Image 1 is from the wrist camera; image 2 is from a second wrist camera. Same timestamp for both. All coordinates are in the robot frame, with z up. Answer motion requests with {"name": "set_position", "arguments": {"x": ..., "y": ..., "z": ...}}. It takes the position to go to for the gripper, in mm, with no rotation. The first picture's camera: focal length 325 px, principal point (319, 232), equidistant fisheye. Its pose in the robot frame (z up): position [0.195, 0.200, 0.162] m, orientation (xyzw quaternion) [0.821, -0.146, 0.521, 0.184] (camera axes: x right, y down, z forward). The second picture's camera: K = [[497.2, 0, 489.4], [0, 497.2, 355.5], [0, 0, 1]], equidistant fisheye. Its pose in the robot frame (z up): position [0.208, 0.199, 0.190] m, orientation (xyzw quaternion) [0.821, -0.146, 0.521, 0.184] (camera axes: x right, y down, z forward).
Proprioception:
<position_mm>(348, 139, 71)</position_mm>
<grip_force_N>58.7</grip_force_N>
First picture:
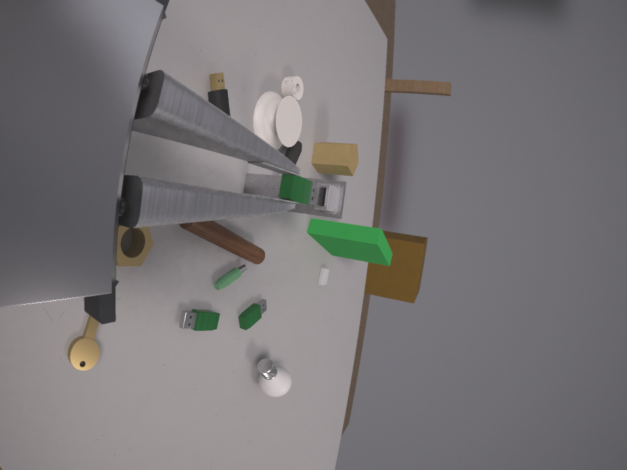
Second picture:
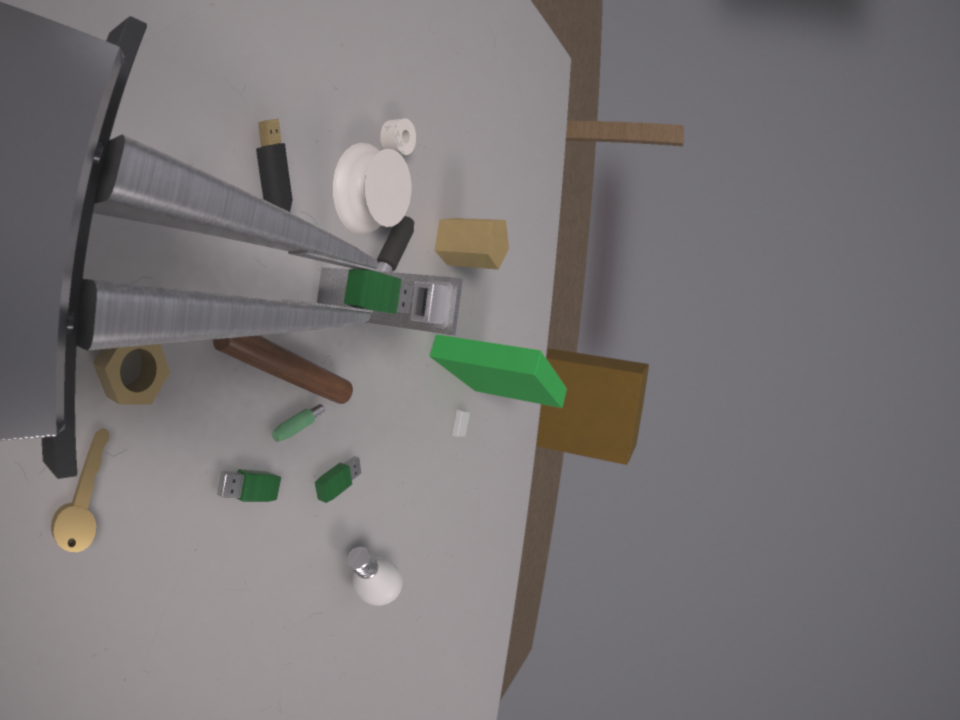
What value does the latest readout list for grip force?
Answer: 58.7 N
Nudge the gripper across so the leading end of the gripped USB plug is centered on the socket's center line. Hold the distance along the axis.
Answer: {"name": "set_position", "arguments": {"x": 348, "y": 139, "z": 74}}
